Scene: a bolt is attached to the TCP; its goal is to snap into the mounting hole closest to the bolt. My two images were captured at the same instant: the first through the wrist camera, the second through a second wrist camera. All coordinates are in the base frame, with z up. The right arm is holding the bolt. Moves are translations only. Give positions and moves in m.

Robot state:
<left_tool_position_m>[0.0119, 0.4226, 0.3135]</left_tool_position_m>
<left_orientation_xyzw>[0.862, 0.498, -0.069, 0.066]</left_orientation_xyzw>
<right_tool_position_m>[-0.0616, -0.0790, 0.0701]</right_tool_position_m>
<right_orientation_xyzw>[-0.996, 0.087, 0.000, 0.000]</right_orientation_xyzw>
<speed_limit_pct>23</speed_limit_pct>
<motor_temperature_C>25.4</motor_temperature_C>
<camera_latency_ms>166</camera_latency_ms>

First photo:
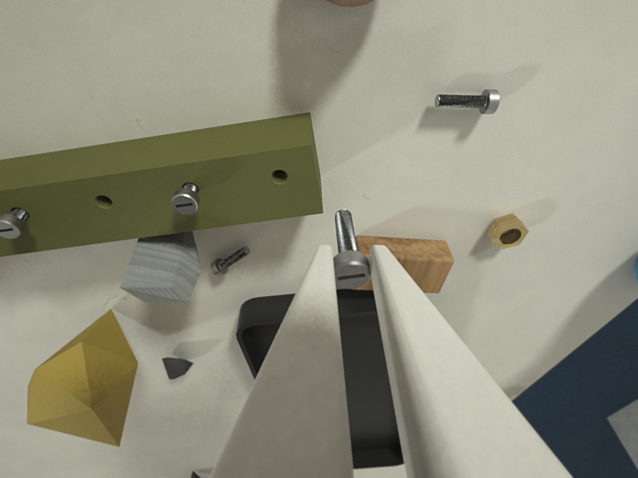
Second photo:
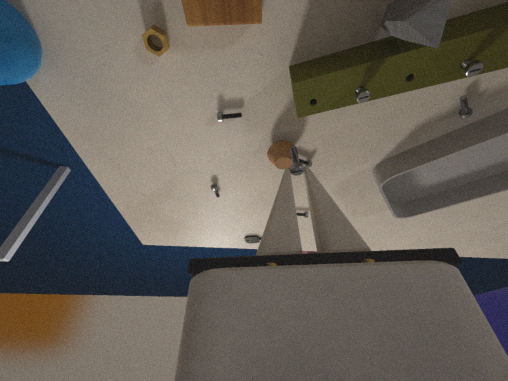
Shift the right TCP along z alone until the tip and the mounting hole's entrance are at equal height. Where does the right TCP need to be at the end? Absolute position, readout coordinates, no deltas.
[-0.0616, -0.0790, 0.0386]

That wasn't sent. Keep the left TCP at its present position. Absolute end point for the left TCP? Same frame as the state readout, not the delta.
[0.0119, 0.4226, 0.3135]
